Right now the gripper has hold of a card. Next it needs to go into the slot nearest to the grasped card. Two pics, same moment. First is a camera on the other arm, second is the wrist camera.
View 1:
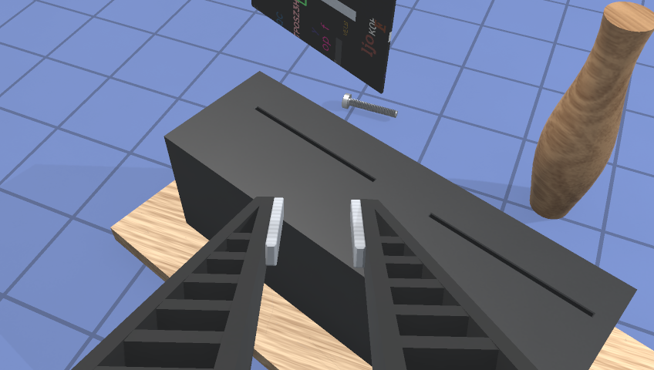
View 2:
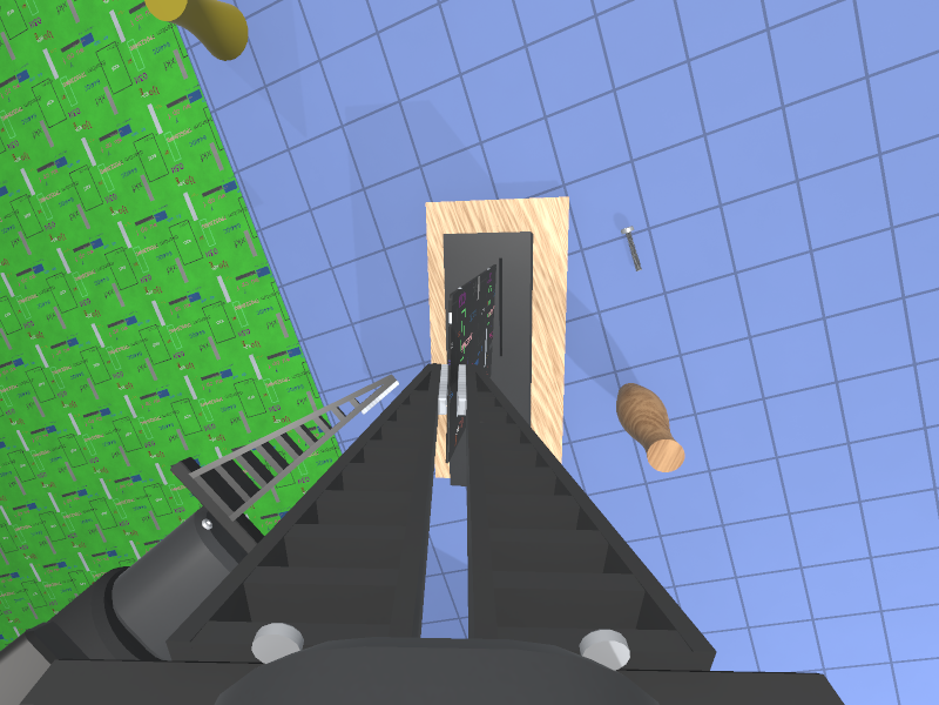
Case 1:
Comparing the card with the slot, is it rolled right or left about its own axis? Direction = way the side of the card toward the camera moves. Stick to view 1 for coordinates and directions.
Left

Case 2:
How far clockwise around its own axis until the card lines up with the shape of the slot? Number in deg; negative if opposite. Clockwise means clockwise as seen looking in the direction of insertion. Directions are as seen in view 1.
-3.7

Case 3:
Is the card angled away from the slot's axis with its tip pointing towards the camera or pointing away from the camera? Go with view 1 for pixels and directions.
Away

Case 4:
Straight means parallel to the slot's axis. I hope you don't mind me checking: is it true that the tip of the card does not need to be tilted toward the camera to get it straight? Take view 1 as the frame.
No

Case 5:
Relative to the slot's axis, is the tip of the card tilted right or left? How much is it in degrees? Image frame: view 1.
1.0° left
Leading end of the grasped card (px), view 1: [313, 47]
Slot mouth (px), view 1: [311, 141]
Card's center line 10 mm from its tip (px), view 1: [314, 20]
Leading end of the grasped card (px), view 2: [492, 321]
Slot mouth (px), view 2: [500, 308]
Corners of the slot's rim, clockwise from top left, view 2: [499, 260], [501, 260], [502, 354], [499, 354]
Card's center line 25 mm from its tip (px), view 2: [483, 334]
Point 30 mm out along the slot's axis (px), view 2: [495, 316]
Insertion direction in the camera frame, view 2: [0.17, -0.22, 0.96]
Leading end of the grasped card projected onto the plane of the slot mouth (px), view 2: [500, 310]
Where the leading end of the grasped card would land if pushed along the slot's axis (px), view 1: [314, 143]
